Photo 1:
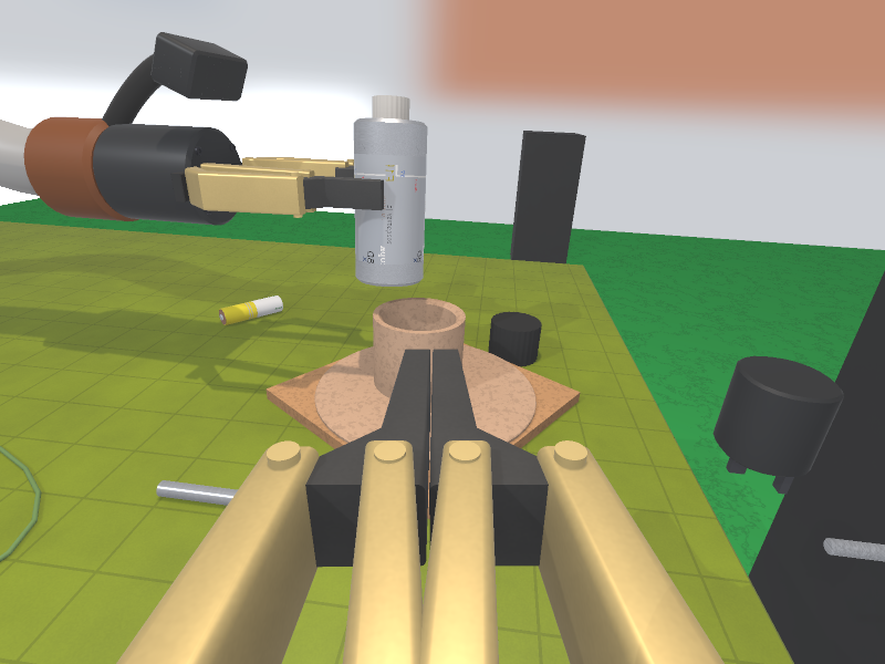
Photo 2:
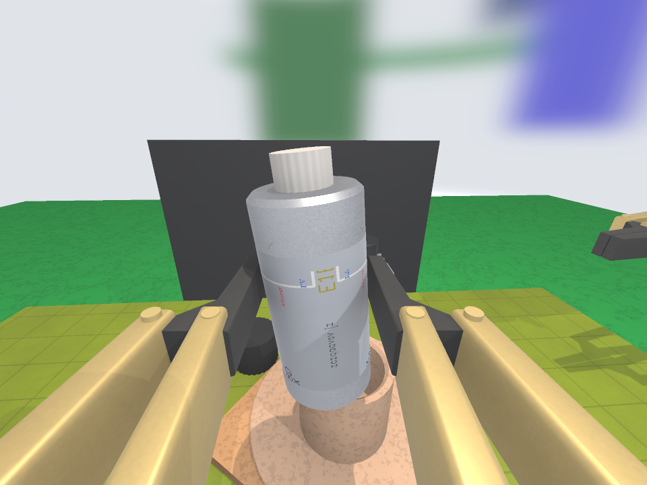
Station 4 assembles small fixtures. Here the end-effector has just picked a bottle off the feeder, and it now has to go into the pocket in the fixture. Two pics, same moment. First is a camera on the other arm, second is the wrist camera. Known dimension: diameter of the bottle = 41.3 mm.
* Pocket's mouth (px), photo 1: [419, 314]
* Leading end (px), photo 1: [389, 279]
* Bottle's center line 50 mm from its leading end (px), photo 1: [390, 196]
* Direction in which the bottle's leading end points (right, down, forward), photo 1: [-0.04, 0.95, 0.32]
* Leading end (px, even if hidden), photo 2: [327, 372]
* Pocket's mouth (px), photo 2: [345, 361]
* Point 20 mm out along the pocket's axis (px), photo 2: [346, 334]
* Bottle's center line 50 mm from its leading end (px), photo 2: [316, 283]
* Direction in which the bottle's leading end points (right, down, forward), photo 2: [0.10, 0.91, 0.40]
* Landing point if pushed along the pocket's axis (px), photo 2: [327, 395]
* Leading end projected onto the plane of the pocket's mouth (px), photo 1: [389, 303]

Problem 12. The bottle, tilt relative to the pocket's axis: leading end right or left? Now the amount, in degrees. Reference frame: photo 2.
Right, 6 degrees

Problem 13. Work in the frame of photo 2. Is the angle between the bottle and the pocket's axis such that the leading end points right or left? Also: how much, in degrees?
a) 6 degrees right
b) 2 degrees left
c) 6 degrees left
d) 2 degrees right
a

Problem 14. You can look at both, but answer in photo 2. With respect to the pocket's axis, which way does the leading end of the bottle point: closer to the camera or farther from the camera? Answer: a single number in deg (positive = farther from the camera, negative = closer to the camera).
2

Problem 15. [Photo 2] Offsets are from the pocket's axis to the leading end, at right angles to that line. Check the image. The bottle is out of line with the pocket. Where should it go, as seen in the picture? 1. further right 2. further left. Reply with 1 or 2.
1

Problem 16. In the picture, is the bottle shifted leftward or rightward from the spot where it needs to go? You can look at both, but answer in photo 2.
It's shifted leftward.

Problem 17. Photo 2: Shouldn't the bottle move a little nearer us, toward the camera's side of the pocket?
No

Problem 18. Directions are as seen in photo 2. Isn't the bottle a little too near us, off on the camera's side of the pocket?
Yes
